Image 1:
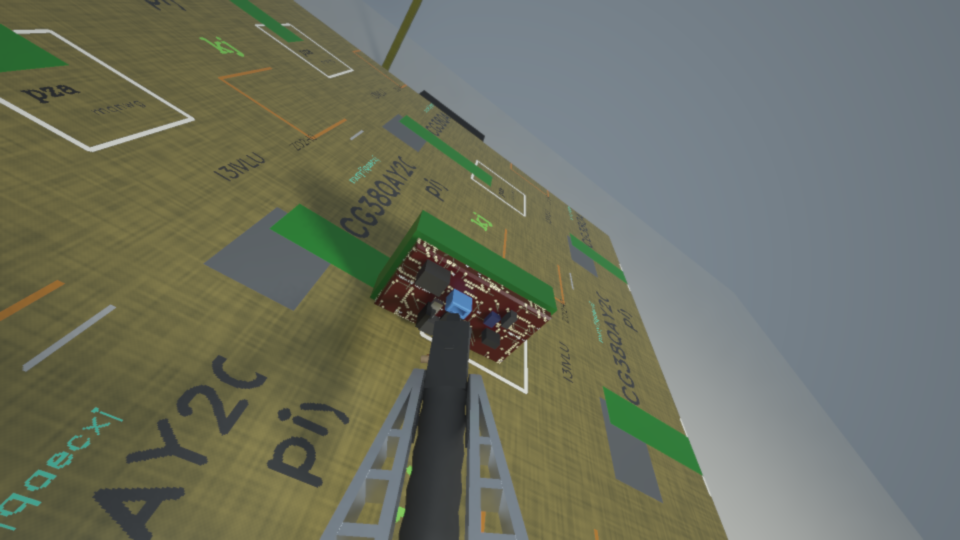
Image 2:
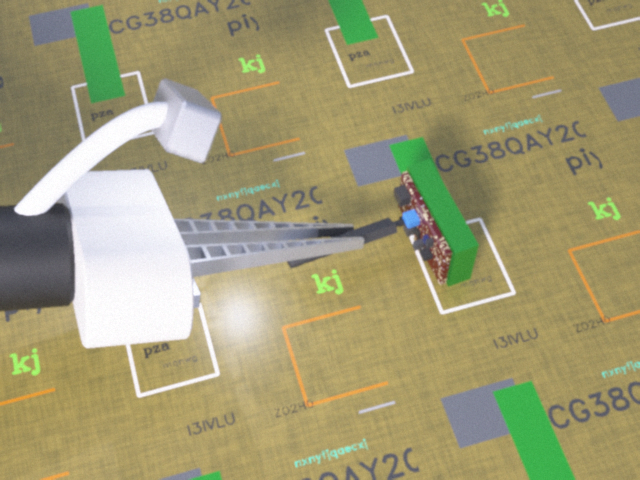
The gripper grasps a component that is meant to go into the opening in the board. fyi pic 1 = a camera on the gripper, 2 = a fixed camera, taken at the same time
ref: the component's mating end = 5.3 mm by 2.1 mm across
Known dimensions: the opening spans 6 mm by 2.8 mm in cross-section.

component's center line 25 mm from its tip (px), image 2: (367, 233)
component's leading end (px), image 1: (454, 314)
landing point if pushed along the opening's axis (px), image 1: (454, 311)
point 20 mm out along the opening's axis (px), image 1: (454, 350)
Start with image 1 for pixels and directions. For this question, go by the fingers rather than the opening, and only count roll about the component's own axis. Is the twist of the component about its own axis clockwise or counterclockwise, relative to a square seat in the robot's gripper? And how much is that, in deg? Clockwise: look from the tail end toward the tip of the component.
8° counterclockwise
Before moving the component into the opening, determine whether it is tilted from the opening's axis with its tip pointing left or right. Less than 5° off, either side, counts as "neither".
neither
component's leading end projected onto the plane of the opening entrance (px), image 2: (404, 220)
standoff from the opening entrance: 1.3 mm
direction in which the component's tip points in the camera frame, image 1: [0.03, -0.61, 0.79]
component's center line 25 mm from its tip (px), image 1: (448, 365)
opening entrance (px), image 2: (405, 220)
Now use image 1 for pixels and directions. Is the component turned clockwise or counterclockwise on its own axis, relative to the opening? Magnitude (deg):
36° counterclockwise
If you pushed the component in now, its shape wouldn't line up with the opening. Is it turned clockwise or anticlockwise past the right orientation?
It's turned anticlockwise past it.
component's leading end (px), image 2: (402, 221)
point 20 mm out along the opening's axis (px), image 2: (376, 230)
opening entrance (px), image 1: (458, 311)
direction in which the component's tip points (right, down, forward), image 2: [0.93, -0.32, 0.18]
